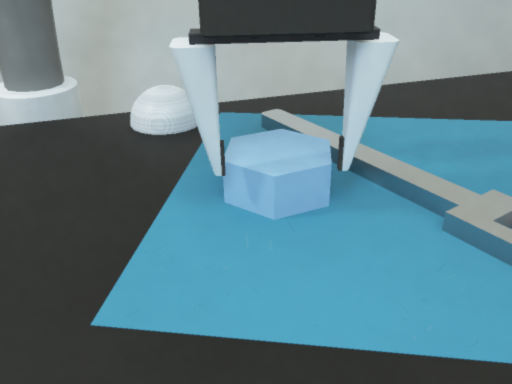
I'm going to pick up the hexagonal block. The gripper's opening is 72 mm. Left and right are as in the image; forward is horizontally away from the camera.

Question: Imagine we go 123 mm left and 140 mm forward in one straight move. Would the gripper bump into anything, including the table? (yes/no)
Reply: yes
